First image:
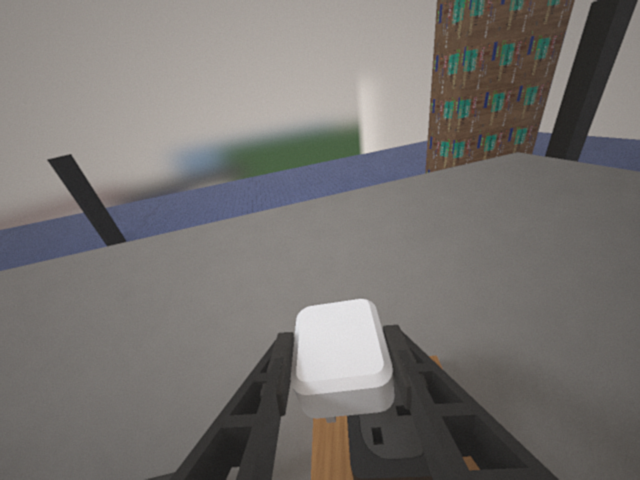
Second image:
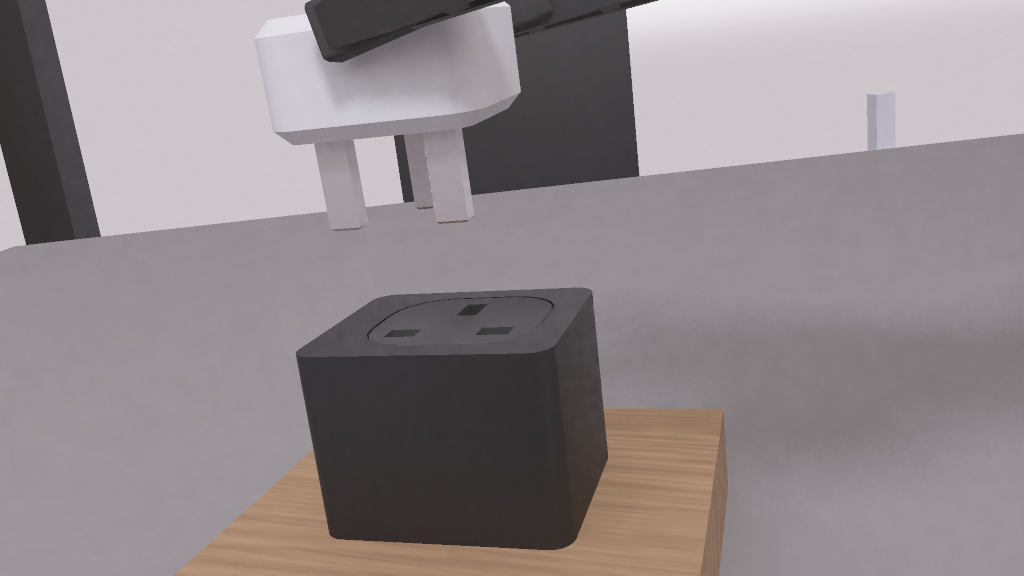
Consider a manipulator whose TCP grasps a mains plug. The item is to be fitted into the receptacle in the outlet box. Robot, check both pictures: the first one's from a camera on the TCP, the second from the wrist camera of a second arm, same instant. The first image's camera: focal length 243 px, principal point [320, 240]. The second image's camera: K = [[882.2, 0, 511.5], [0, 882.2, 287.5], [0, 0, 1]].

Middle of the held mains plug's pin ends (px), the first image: [349, 388]
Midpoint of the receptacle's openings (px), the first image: [391, 411]
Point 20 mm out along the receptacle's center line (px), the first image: [390, 391]
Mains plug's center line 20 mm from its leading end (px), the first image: [343, 364]
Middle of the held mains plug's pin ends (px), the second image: [419, 213]
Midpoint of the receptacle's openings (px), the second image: [461, 319]
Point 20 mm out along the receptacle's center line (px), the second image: [450, 235]
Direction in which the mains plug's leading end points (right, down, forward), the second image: [0.13, 0.95, 0.29]
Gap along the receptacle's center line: 29.0 mm
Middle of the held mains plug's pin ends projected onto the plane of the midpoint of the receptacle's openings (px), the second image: [438, 348]
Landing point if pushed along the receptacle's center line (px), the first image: [354, 417]
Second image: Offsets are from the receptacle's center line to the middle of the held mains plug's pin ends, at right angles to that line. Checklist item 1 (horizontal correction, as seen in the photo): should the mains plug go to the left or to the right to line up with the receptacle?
Right
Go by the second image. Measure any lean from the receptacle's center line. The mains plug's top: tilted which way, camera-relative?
Toward the camera.
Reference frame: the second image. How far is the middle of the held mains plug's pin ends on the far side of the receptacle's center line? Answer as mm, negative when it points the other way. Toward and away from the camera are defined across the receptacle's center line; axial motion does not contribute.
-19.8
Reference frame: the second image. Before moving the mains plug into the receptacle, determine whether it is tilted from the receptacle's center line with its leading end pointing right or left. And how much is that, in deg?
0.9° right
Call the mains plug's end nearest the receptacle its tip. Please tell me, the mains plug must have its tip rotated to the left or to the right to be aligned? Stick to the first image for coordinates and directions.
To the left.
